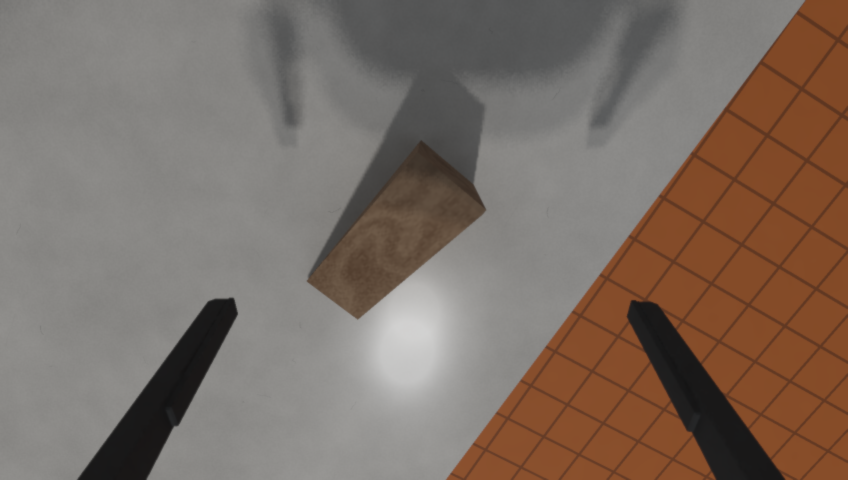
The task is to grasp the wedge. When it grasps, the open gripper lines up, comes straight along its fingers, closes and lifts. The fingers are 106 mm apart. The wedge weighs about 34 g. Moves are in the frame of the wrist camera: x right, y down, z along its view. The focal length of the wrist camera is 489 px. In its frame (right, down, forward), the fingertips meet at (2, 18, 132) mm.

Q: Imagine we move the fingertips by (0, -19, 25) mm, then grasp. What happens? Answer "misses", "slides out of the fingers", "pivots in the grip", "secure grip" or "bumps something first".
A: misses

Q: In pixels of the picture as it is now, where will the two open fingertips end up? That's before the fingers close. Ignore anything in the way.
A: (264, 235) and (594, 236)

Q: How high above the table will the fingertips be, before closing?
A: 46 mm

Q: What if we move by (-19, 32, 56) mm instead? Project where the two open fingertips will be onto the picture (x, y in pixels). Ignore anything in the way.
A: (243, 367) and (518, 370)

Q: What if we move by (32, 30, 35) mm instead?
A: (367, 377) and (678, 380)
